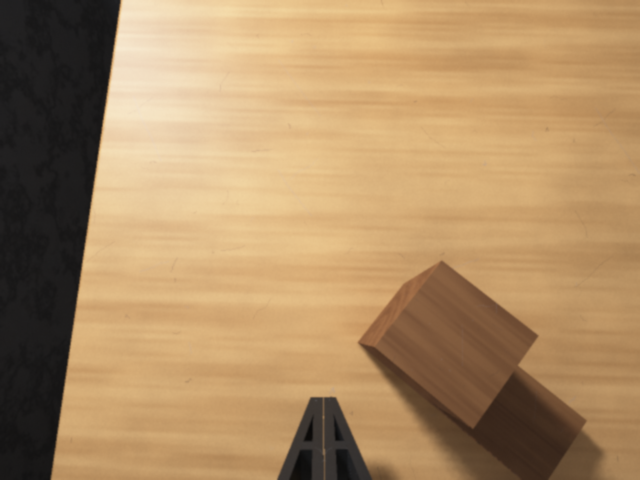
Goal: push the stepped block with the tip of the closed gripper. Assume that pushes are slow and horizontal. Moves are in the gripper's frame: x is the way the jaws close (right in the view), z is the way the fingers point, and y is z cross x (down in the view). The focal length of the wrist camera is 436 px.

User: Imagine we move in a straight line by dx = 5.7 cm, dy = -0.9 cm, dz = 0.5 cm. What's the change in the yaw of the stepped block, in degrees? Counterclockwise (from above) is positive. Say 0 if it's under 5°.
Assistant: 25
